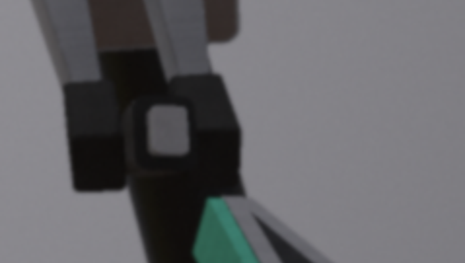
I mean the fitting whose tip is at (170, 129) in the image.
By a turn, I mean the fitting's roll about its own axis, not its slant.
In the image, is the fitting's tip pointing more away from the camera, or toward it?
Toward
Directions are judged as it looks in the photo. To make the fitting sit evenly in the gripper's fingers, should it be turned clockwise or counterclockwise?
Counterclockwise
